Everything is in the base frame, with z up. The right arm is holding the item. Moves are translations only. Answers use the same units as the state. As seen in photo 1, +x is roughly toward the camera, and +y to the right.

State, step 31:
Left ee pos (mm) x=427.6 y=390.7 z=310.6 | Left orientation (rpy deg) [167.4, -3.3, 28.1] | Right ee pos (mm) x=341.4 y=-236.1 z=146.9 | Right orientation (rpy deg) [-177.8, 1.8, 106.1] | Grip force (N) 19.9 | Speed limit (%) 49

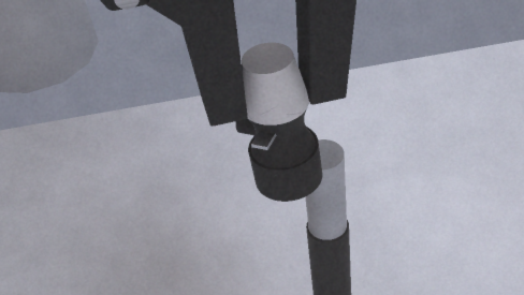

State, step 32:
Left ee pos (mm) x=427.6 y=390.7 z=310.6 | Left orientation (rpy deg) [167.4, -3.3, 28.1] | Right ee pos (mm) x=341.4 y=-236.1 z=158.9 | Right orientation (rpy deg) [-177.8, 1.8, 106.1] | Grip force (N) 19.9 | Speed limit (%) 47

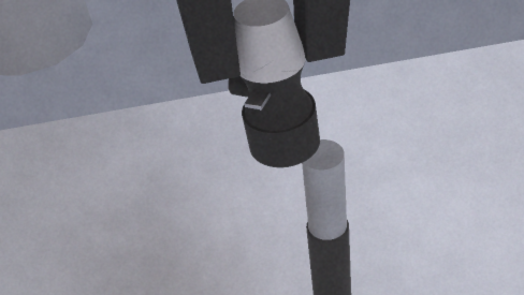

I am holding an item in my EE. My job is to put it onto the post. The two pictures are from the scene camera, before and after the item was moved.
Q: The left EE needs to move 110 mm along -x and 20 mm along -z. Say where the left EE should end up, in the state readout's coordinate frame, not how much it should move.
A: x=317.6 y=390.7 z=290.6
